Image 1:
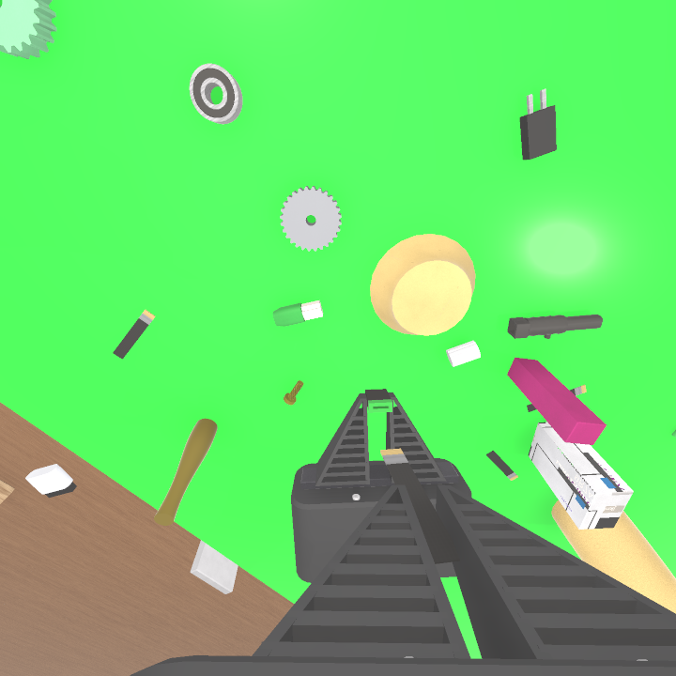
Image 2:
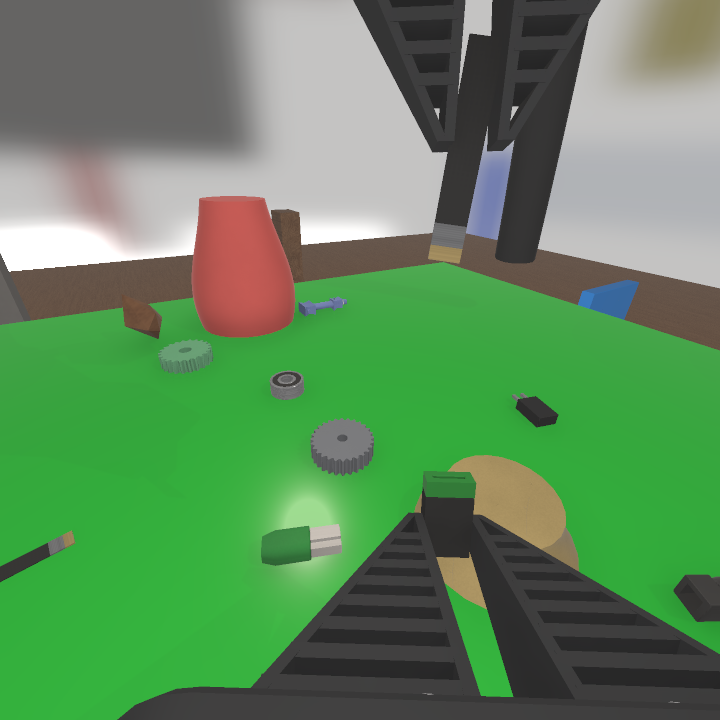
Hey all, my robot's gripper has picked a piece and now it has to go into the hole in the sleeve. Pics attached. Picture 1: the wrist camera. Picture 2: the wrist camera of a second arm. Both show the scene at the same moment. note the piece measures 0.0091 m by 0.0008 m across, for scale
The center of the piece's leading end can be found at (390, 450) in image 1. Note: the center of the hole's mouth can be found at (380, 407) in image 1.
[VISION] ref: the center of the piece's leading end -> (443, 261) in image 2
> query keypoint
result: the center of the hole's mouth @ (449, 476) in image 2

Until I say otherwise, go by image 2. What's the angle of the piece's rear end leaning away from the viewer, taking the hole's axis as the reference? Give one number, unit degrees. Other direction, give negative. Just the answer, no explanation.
-2

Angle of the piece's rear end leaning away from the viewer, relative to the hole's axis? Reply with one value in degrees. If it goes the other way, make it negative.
-2

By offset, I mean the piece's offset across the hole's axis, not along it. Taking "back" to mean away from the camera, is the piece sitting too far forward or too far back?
too far back

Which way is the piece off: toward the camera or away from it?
Away from the camera, 5.7 mm.

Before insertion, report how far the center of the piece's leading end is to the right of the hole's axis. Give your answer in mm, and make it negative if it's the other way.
-6.2

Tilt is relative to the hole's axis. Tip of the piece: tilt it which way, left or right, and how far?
7° to the right

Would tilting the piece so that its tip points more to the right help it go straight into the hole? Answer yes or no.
yes
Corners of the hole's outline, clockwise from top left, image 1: (373, 406), (388, 406), (388, 408), (373, 409)
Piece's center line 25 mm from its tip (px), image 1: (410, 489)
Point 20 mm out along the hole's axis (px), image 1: (385, 421)
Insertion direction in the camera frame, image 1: [-0.01, -0.18, 0.98]
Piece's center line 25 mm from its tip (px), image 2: (462, 166)
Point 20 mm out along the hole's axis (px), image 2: (454, 415)
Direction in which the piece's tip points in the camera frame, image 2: [-0.14, 0.95, 0.26]
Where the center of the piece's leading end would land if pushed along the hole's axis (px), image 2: (429, 465)
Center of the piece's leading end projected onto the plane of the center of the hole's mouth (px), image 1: (373, 397)
